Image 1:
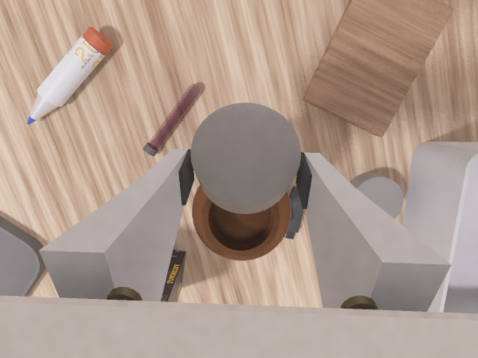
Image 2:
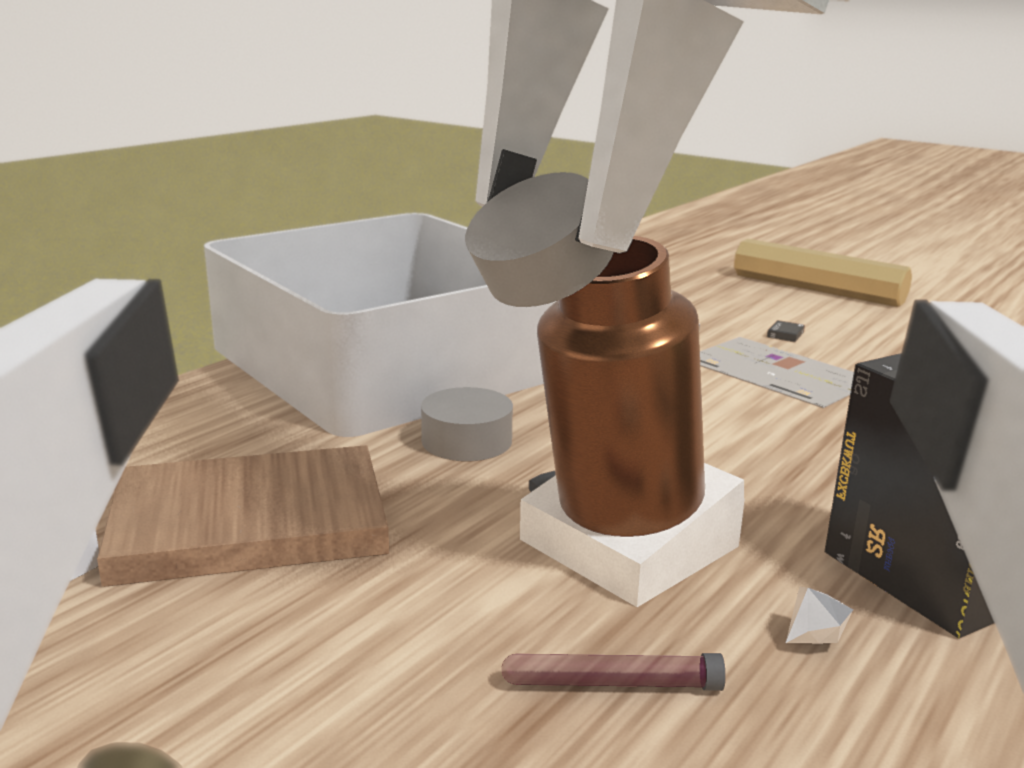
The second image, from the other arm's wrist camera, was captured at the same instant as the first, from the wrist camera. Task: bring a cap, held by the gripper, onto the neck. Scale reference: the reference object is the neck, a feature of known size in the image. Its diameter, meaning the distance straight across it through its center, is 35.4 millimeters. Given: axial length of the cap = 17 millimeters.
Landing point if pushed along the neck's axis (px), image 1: (244, 167)
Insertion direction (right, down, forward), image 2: [0.13, 0.85, 0.50]
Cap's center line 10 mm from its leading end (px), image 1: (245, 158)
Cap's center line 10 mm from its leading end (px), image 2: (538, 235)
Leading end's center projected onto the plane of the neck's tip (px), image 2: (553, 281)
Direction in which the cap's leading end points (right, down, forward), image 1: [0.00, 0.30, 0.95]
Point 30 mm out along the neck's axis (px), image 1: (240, 231)
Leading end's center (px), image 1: (244, 167)
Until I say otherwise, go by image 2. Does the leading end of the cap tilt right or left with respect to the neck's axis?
Right
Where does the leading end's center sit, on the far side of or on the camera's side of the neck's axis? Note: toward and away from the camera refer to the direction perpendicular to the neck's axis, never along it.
Camera's side
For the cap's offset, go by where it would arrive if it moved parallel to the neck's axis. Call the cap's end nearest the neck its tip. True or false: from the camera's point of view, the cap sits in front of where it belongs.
True
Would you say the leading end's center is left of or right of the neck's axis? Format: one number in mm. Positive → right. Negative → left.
-18
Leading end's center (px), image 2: (550, 261)
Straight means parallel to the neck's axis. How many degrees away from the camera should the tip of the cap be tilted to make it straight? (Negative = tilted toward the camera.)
-11°
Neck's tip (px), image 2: (610, 257)
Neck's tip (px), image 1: (241, 218)
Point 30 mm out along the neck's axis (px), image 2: (602, 162)
